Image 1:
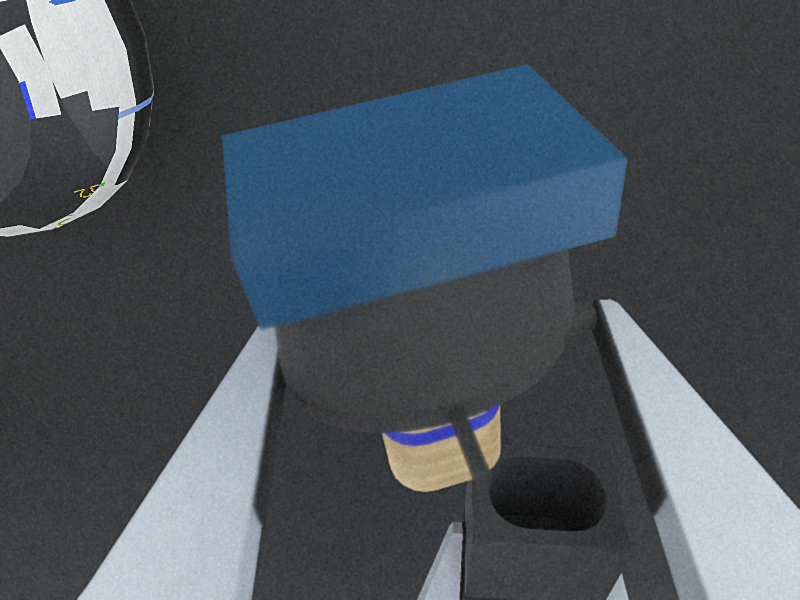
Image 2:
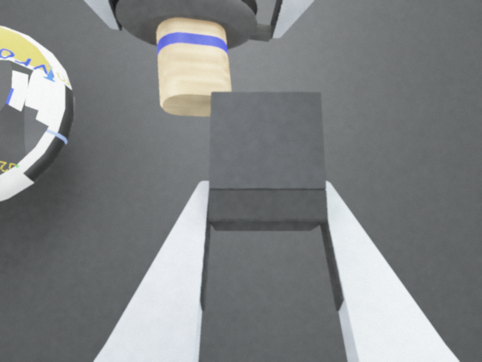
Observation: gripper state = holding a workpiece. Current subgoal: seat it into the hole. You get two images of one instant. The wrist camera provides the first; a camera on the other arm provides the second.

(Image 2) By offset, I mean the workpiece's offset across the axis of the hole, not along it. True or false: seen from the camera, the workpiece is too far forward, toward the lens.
False
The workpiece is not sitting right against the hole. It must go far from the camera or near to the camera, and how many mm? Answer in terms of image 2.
Near to the camera, by 5.4 mm.
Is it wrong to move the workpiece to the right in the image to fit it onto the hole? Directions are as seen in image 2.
No
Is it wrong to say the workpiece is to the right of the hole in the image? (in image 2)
Yes
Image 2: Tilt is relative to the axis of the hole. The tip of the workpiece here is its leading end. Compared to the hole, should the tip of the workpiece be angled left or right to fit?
Left.
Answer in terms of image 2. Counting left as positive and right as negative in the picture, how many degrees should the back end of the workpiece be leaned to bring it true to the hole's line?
-6°
